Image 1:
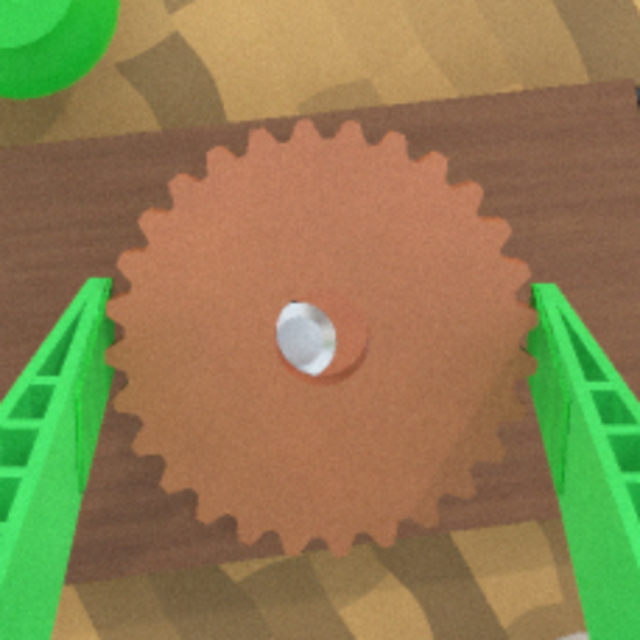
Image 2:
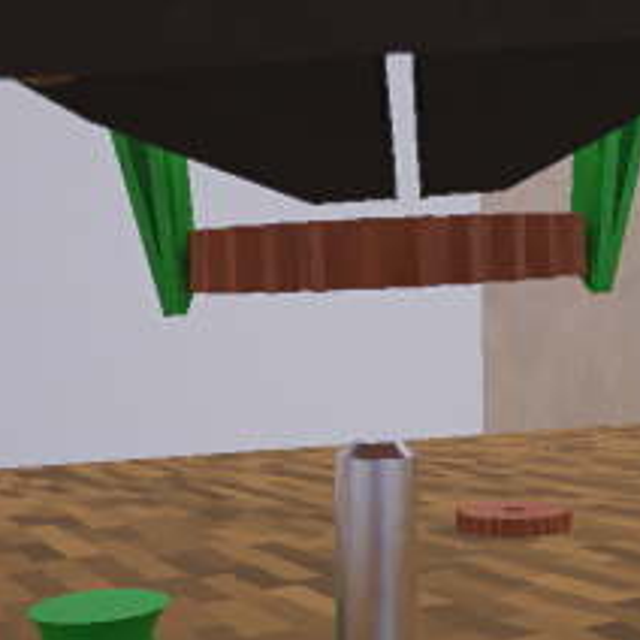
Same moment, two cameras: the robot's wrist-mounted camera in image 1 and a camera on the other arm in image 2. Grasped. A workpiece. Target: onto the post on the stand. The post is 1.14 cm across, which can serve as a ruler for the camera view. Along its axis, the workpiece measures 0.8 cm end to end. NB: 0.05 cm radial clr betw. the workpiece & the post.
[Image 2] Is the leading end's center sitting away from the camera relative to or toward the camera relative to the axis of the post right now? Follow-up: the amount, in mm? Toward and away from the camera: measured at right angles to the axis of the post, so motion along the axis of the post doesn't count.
away, 2 mm

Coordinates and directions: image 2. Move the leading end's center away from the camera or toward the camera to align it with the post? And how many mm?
toward, 2 mm

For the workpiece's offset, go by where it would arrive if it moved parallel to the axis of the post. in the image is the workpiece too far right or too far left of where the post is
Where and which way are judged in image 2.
too far right

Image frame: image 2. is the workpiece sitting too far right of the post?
yes

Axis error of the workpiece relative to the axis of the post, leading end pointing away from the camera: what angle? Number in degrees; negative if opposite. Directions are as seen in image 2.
7

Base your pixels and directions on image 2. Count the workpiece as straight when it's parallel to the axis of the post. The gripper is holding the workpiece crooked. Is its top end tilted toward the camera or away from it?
toward

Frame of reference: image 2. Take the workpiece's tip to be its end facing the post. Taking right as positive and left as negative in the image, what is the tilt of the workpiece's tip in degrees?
3°

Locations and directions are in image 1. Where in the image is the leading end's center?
(321, 329)

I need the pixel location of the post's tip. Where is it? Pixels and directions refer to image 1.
(299, 341)

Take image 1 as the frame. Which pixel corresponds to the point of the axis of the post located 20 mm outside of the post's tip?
(305, 344)

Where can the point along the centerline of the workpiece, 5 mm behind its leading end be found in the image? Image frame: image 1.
(322, 334)

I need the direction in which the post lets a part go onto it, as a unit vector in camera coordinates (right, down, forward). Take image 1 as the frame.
[-0.08, 0.13, 0.99]

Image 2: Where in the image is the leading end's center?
(390, 281)

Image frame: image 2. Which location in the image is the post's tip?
(377, 440)

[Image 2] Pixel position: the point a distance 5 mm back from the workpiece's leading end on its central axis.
(389, 247)

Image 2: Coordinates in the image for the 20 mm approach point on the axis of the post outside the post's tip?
(377, 297)

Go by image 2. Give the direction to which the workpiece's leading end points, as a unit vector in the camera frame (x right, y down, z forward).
[0.05, 1.00, -0.02]

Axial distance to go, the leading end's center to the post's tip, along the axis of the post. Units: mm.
22 mm

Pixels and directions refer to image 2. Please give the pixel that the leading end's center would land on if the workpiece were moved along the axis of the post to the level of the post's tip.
(391, 439)

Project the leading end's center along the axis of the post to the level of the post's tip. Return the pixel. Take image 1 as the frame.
(313, 326)
